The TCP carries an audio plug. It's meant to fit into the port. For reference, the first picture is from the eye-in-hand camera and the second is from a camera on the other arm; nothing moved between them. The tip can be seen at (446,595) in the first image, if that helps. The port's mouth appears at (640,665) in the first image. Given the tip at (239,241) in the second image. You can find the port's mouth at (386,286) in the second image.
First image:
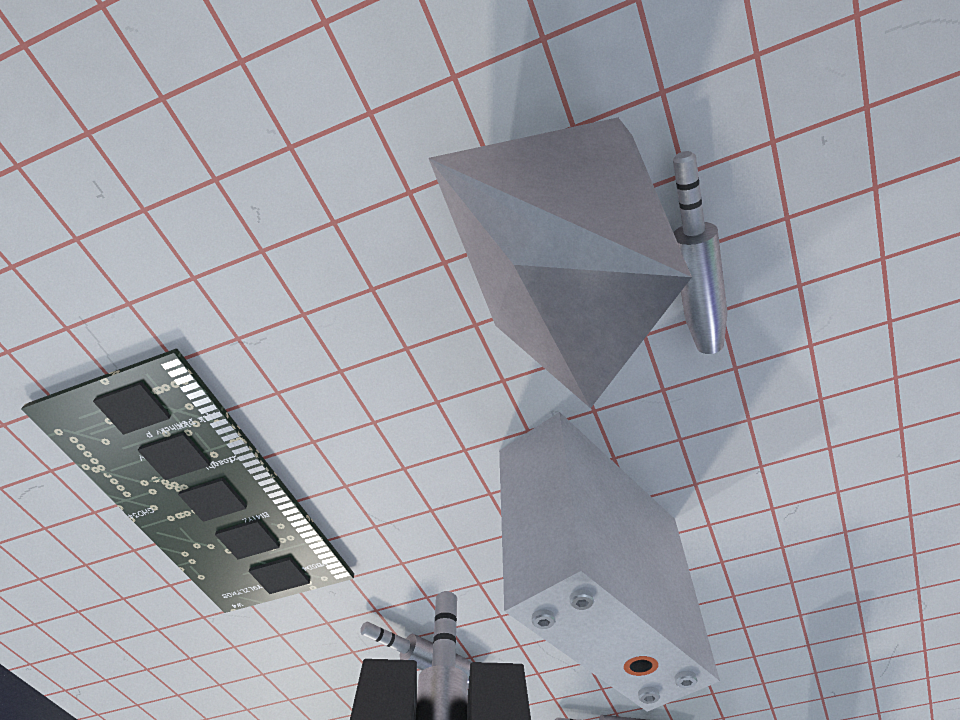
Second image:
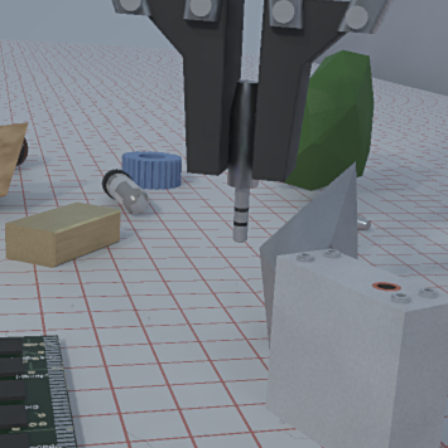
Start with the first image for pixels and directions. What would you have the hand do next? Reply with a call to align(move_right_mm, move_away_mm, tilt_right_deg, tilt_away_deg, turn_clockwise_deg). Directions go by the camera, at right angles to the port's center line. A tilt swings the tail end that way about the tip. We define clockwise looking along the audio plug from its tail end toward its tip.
align(32.1, 25.5, 1, -3, 0)
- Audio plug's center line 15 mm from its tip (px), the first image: (442,684)
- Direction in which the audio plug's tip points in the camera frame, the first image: [0.01, -0.63, 0.78]
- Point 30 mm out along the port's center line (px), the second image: (402,147)
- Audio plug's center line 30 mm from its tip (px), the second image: (246,116)
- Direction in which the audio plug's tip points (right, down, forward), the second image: [-0.06, 0.94, 0.35]
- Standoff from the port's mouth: 1.1 mm
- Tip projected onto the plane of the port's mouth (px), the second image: (239,245)
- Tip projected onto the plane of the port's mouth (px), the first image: (446,589)
